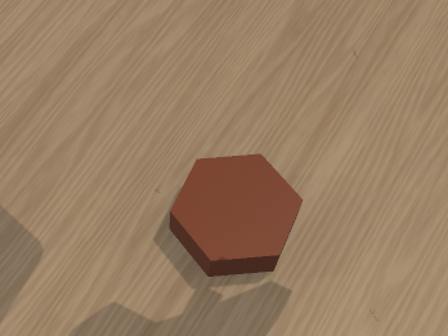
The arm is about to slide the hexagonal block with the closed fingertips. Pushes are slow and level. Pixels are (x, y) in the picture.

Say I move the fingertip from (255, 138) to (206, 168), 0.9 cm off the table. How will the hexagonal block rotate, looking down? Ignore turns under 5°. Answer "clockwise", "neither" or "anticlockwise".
anticlockwise
